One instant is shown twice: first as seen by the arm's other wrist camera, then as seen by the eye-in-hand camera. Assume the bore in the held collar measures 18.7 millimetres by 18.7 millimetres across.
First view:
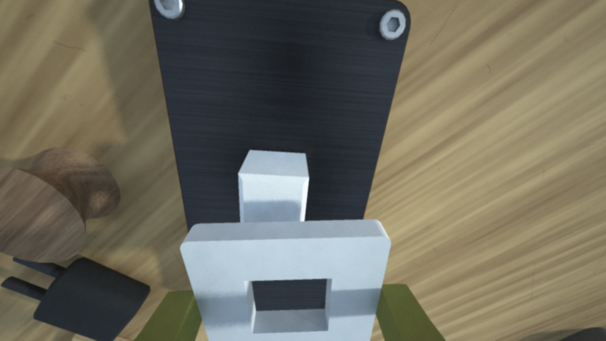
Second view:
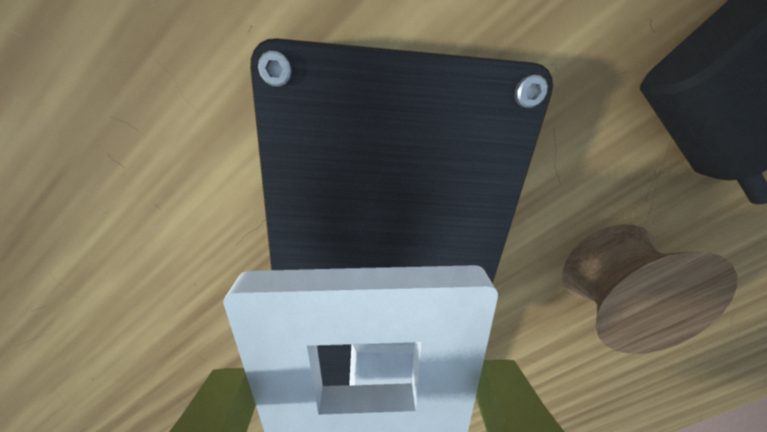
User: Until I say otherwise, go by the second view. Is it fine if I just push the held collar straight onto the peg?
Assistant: No. Twist the held collar 5° clockwise, as seen from its tail end. Shift the held collar 3.9 mm right and 18.0 mm to the far side. Then guide it straight on.

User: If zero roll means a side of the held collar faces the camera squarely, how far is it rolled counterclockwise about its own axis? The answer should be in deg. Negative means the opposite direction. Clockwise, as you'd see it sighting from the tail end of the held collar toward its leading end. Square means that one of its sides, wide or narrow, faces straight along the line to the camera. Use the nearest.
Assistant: 2
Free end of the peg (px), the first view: [272, 207]
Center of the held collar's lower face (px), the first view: [289, 286]
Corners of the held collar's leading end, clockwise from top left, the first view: [189, 223], [382, 218], [361, 331], [220, 336]
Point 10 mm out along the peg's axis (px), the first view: [268, 234]
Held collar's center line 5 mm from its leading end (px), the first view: [289, 305]
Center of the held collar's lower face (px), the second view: [366, 353]
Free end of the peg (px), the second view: [384, 373]
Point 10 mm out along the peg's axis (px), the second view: [386, 415]
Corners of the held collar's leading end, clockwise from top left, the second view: [236, 270], [486, 264], [458, 413], [277, 419]
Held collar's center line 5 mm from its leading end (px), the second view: [365, 377]
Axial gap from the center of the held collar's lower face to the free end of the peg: 8.7 mm
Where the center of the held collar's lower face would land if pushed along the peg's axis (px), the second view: [366, 320]
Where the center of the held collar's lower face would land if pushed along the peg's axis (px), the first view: [289, 259]
